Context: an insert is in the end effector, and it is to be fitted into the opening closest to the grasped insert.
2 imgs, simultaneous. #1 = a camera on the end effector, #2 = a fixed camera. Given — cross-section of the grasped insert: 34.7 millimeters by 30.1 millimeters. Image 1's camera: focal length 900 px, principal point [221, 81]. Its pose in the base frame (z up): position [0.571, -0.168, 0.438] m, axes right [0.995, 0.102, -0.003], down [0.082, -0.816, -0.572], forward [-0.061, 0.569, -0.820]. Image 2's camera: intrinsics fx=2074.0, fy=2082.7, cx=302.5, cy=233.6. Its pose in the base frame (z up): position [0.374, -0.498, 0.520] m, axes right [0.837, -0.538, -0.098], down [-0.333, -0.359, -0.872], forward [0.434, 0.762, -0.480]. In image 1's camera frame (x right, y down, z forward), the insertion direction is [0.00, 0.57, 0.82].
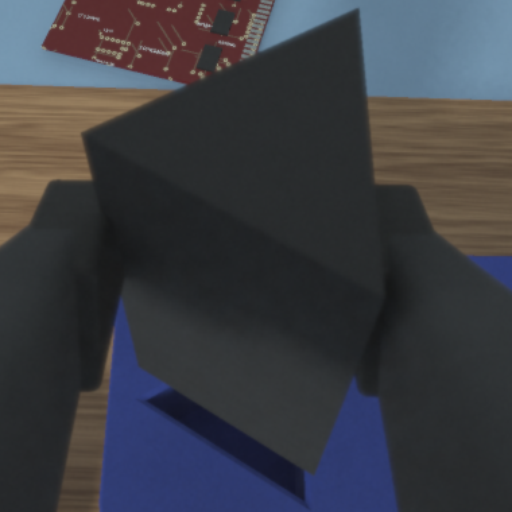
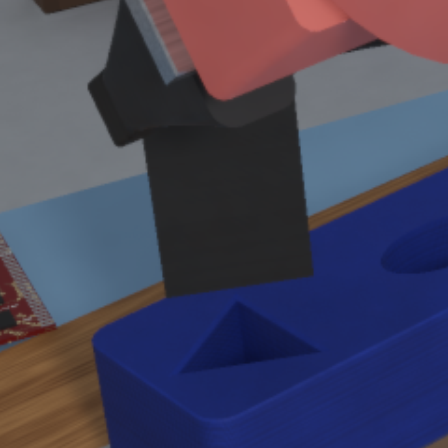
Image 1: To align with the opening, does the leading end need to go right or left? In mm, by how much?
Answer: 0 mm

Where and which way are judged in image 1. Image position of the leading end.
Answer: [252, 369]

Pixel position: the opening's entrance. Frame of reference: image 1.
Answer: [250, 401]

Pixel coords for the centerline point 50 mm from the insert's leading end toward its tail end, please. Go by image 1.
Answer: [263, 250]

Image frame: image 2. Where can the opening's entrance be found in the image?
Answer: [245, 338]

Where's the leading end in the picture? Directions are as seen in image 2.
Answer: [235, 266]

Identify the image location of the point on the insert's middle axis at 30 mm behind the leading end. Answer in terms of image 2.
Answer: [221, 152]

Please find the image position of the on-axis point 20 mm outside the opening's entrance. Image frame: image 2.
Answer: [235, 266]

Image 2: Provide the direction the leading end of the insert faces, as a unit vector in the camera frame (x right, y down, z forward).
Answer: [0.10, 0.87, 0.48]

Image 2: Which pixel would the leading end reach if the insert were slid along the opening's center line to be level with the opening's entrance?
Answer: [245, 338]

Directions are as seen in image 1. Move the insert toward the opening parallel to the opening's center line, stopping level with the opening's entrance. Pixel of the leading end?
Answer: [250, 401]
